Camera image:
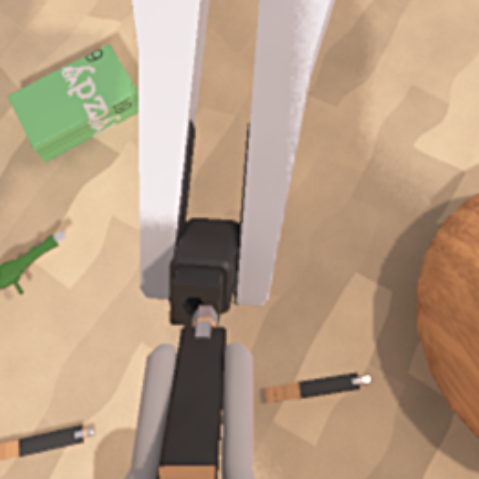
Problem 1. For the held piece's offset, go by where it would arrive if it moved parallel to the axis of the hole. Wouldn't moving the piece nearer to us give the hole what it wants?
No
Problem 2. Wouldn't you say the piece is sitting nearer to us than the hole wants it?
Yes
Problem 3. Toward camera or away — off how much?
3.2 mm toward the camera.
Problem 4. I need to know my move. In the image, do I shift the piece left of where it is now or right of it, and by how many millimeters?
Left of it, 2.3 mm
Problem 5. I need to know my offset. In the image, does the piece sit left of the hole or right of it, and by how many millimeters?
Right of it, 2.3 mm
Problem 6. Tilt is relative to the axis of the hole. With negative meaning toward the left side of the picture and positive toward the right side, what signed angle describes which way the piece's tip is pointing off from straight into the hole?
-5°
